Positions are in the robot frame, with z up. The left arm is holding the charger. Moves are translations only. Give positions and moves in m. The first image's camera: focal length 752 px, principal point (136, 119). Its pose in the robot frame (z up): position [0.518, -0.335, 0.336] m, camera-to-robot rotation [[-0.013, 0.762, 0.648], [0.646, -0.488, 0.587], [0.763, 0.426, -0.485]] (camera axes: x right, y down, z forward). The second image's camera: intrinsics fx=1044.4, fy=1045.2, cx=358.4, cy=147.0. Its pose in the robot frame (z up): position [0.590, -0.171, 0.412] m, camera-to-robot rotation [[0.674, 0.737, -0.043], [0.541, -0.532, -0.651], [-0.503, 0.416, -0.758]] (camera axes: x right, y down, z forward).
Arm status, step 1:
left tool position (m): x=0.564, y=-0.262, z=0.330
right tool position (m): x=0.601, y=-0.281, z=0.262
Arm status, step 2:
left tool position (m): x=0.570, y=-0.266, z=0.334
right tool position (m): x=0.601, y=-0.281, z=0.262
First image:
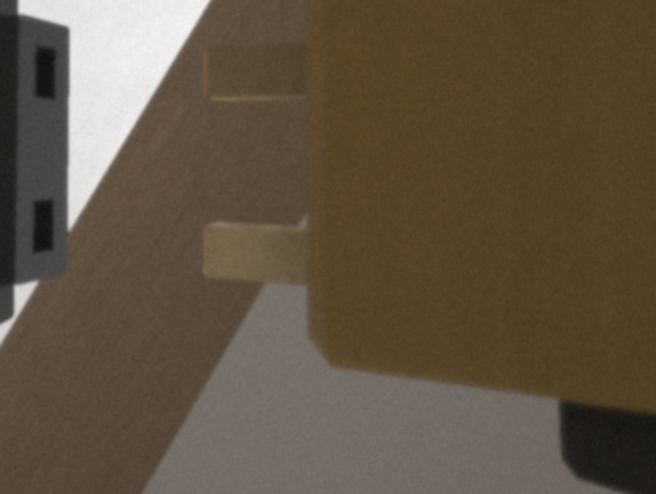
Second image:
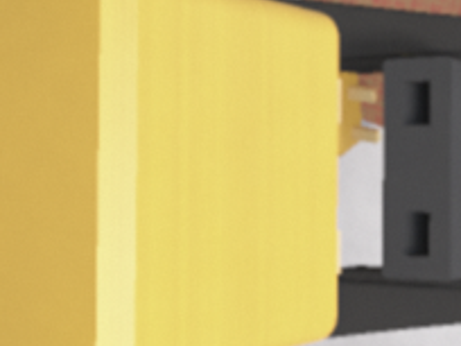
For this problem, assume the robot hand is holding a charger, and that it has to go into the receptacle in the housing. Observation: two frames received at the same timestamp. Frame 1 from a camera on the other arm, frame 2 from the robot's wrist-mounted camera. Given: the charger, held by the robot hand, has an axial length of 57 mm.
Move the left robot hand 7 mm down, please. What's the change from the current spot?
x=0.000, y=0.000, z=-0.007
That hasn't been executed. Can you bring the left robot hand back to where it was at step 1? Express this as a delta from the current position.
x=-0.006, y=0.004, z=-0.004
